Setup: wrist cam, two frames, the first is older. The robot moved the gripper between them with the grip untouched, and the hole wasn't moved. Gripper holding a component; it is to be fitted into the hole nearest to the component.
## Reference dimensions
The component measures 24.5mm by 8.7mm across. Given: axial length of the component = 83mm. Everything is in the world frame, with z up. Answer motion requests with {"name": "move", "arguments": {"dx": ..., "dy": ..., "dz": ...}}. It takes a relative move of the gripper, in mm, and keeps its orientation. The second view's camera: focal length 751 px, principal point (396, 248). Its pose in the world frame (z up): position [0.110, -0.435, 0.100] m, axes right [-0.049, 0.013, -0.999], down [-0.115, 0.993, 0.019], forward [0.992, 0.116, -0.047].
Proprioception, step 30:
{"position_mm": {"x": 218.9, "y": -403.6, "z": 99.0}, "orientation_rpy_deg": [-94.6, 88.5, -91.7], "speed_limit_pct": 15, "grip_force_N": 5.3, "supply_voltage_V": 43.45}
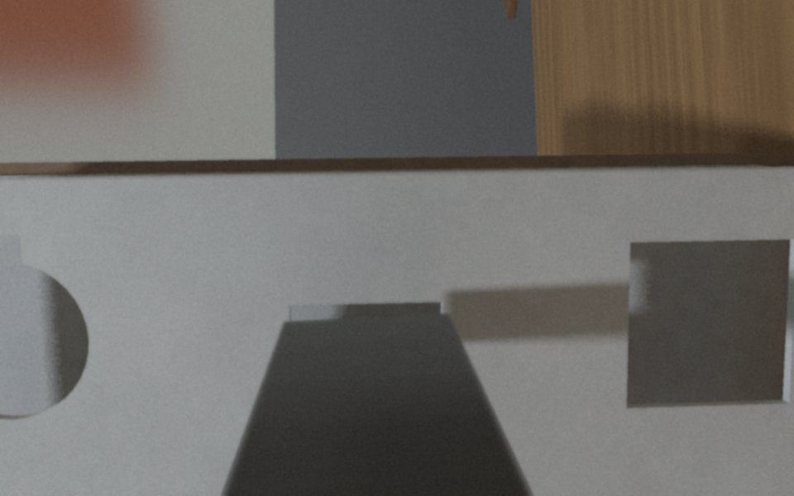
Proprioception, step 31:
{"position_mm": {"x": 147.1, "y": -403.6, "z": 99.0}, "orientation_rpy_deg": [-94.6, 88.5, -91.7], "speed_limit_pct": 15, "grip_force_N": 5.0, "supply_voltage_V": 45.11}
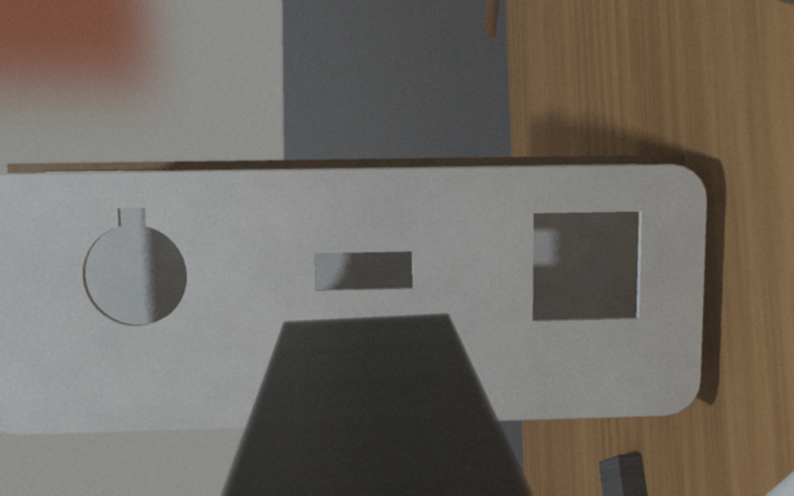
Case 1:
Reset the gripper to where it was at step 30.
{"name": "move", "arguments": {"dx": 71.8, "dy": 0.0, "dz": 0.0}}

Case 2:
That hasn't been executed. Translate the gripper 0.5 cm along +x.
{"name": "move", "arguments": {"dx": 5.0, "dy": 0.0, "dz": 0.0}}

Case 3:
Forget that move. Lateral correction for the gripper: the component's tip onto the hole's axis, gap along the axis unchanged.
{"name": "move", "arguments": {"dx": 0.0, "dy": 1.6, "dz": 0.1}}
